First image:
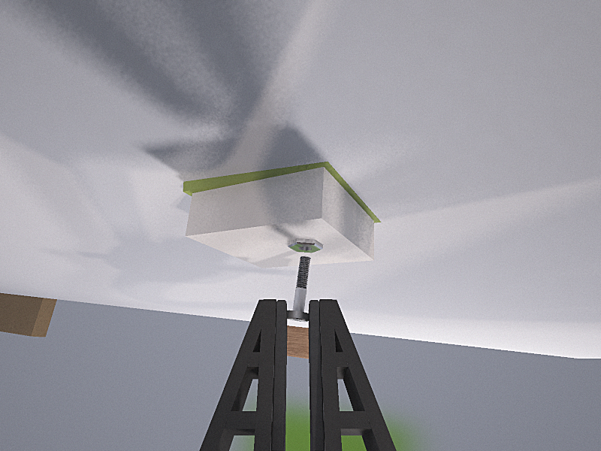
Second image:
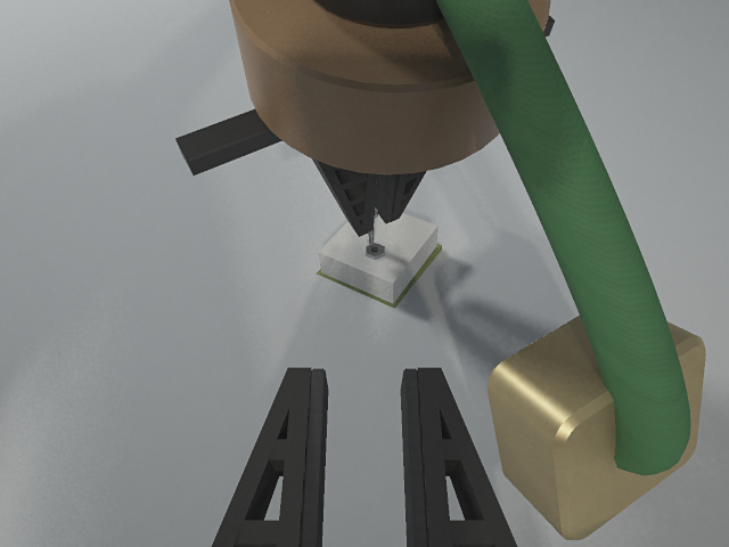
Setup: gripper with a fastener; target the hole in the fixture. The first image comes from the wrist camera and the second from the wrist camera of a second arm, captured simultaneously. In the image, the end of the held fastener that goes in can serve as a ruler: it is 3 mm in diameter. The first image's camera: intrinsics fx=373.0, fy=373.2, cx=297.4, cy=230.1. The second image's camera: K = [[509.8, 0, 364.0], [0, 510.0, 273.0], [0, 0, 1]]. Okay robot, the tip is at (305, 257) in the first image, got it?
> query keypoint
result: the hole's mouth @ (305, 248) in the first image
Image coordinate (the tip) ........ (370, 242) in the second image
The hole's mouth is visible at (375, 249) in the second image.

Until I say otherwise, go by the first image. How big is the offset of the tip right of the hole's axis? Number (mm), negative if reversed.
0.3
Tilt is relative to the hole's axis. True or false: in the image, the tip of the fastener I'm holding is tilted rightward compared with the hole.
True
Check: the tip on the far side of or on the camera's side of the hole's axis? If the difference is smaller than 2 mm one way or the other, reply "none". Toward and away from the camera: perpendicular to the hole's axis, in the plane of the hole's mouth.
Far side
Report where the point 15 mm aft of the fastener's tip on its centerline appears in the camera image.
(297, 315)
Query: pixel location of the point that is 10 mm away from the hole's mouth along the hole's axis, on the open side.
(302, 287)
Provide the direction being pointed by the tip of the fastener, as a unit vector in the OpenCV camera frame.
[0.14, -0.94, 0.31]
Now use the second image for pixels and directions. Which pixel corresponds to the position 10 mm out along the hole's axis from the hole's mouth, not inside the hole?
(374, 231)
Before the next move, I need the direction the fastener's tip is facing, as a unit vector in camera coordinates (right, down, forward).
[-0.01, 0.72, 0.69]
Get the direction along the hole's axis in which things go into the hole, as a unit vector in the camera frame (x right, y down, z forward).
[0.05, 0.69, 0.72]
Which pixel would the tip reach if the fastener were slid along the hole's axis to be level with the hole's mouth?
(370, 245)
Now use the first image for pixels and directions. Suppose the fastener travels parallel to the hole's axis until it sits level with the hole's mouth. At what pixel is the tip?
(305, 252)
